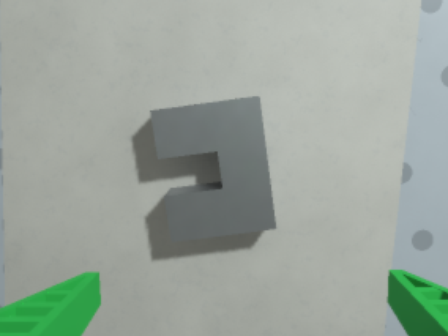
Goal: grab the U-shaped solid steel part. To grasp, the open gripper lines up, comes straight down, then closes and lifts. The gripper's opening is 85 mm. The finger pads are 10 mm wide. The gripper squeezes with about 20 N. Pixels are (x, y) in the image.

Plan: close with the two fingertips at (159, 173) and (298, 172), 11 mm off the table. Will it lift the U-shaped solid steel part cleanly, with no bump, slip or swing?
Yes.
